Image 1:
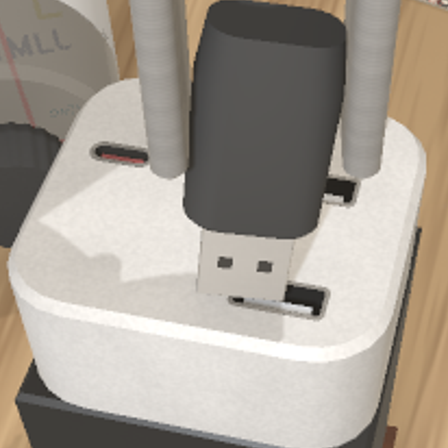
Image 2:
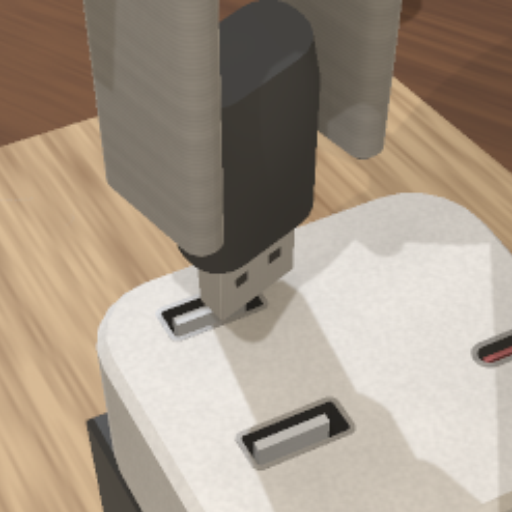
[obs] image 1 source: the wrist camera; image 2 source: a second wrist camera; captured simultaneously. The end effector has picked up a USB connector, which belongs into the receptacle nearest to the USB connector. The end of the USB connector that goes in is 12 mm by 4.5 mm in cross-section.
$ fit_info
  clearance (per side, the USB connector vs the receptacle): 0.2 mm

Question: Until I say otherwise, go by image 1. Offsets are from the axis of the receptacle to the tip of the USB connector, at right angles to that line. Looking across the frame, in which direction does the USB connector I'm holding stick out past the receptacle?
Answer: To the left.

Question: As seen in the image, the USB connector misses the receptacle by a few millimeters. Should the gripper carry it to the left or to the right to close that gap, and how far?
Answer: To the right, 5.4 mm

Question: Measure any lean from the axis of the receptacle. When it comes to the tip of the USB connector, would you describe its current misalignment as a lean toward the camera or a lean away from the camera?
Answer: Toward

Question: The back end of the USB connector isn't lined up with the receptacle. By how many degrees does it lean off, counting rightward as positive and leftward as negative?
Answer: +8°

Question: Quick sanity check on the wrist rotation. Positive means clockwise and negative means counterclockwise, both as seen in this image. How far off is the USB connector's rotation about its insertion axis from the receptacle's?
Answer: -13°

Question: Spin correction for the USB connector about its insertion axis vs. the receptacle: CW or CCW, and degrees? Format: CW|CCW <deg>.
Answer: CW 13
